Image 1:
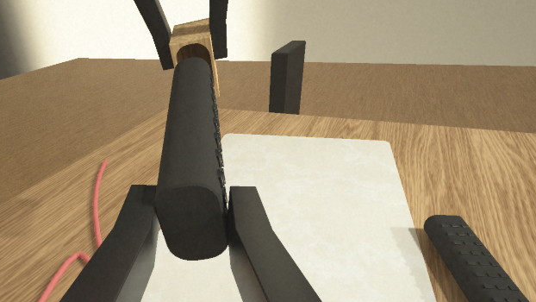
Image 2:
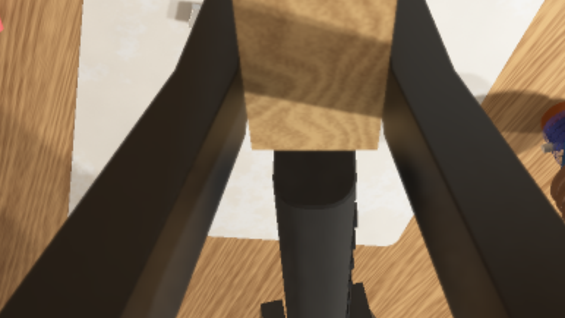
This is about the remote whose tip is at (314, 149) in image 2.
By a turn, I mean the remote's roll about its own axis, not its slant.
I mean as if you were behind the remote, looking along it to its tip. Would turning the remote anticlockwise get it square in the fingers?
No
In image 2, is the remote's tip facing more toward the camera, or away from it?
Toward
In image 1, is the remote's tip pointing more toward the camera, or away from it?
Away
